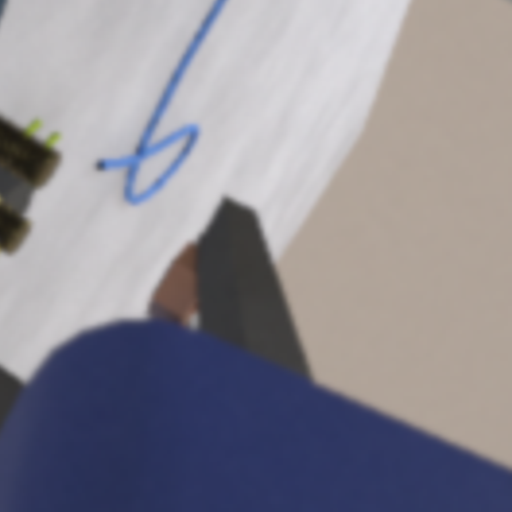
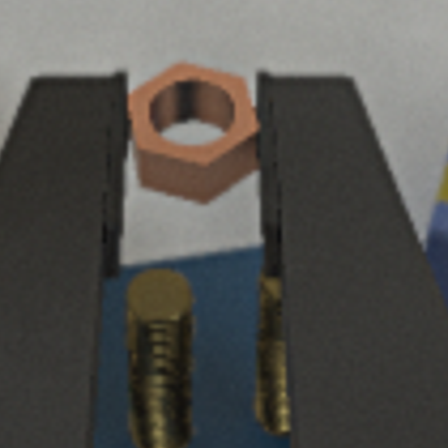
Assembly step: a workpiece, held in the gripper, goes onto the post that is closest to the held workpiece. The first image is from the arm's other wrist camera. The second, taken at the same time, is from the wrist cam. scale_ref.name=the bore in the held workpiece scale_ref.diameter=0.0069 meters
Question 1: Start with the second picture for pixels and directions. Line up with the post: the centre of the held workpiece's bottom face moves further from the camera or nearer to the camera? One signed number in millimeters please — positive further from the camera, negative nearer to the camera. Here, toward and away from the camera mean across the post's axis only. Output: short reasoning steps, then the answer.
The second picture: leading end at x=192, y=154, post at x=159, y=293
The first picture: leading end at x=166, y=276, post at x=50, y=171
Let g be the gap along the axis, d the offset away from the second picture's camera, and s the offset to the right in the second picture
s ≈ 2.9 mm
In the second picture it looks 10.9 mm out along the axis: 0.59 g + 0.81 d - 0.01 s = 10.9
In the first picture it looks 19.7 mm out along the axis: 0.97 g + 0.22 d + 0.1 s = 19.7
Solving: g = 20.3 mm, d = -1.3 mm
Final answer: 1.3

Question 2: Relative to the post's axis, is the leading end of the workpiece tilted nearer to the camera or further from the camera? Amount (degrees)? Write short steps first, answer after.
Leading end at x=192, y=154
10 mm back along its center line: x=191, y=69
If it were straight, that would be at x=192, y=71
The difference has a component of 1.9 px further from the camera
At about 9.76 px/mm, that's 1.9 / 9.76 = 0.2 mm
Its rear end leans asin(0.2 / 10) = 1° that way, so its leading end points nearer to the camera
Final answer: nearer, 1°
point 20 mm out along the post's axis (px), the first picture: x=178, y=254
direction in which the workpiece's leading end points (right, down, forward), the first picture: [-0.85, -0.51, 0.15]
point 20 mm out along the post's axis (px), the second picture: x=156, y=145
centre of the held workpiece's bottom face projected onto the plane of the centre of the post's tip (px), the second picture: x=192, y=305
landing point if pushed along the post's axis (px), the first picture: x=36, y=192
